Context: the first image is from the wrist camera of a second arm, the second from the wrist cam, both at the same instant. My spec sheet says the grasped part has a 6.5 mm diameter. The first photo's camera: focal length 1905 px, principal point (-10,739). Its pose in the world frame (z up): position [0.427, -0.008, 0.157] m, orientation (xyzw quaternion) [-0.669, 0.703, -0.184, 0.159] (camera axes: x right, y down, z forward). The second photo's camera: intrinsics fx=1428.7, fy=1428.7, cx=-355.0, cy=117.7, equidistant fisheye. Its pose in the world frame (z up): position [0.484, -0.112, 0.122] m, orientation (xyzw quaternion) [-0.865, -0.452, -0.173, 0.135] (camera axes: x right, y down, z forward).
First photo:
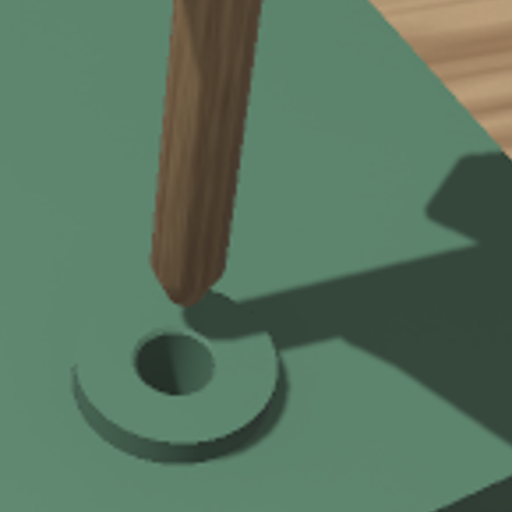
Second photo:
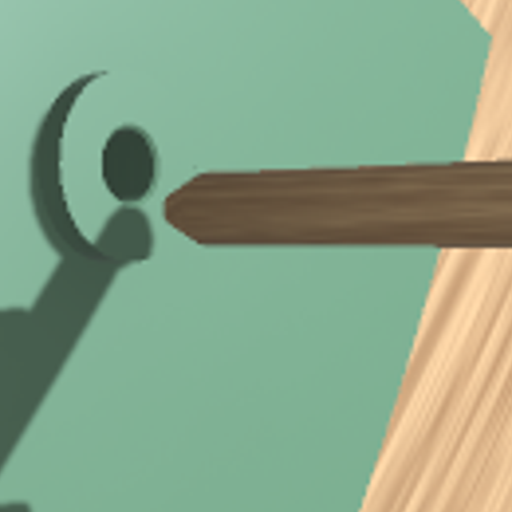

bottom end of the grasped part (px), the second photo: (173,209)
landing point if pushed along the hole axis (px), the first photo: (180,320)
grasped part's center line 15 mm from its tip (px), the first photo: (199,160)
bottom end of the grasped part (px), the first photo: (184,293)
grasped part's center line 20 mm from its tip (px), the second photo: (353,206)
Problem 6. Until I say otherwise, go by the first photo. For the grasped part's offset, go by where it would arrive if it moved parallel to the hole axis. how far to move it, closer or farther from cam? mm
closer, 4.6 mm
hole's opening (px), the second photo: (131,165)
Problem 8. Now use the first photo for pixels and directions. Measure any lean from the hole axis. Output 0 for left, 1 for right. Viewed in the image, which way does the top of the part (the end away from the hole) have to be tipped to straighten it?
1
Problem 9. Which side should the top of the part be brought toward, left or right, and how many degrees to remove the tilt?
Right, 2°
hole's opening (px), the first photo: (175,361)
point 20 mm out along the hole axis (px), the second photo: (297,152)
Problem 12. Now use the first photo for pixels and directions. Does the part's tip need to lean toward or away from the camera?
It needs to lean away from the camera.
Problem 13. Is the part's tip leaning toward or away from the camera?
It's leaning toward the camera.
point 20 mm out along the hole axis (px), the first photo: (203,195)
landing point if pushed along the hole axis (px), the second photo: (146,210)
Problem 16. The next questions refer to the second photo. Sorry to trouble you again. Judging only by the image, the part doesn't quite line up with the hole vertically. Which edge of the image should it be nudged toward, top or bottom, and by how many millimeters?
Top, 4.2 mm
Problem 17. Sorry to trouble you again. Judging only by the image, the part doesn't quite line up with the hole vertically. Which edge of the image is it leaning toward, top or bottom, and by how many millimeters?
Bottom, 4.2 mm
